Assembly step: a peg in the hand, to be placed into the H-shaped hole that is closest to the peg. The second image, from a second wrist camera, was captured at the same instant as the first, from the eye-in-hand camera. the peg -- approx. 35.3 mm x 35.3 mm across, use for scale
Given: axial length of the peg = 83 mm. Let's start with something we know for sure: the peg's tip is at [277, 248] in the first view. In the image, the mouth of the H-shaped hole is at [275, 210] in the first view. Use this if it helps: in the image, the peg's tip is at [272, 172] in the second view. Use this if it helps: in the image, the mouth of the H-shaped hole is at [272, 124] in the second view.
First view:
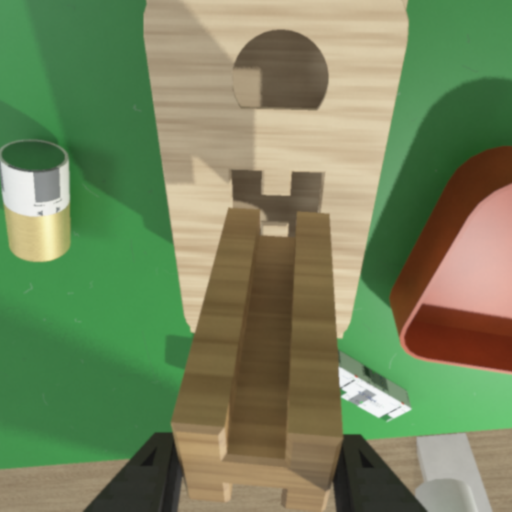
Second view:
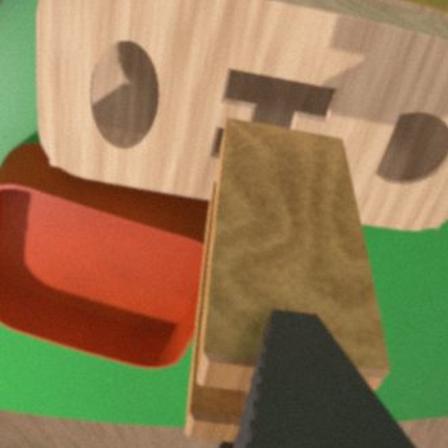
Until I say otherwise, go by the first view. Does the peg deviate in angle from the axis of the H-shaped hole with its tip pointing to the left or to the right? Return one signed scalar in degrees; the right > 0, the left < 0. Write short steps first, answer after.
Tip at [277, 248]
50 mm back along its center line: [266, 356]
If it were straight, that would be at [275, 357]
The difference has a component of 8.4 px to the left
At about 3.5 px/mm, that's 8.4 / 3.5 = 2.4 mm
Its rear end leans asin(2.4 / 50) = 3° that way, so its tip points to the right
Answer: +3
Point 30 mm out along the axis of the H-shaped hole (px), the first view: [274, 255]
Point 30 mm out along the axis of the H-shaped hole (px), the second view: [272, 178]
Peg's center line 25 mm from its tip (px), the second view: [274, 225]
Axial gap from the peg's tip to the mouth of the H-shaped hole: 25.7 mm
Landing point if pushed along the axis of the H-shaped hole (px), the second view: [272, 126]
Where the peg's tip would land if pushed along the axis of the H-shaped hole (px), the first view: [277, 209]
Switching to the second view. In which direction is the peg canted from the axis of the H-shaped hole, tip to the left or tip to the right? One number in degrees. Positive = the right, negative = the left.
-1
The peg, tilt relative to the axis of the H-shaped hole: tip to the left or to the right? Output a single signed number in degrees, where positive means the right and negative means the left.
-1
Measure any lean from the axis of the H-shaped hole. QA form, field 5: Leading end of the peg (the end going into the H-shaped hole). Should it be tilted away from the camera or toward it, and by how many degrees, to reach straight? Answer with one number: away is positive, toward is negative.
-3°
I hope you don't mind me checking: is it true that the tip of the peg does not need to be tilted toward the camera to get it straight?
No
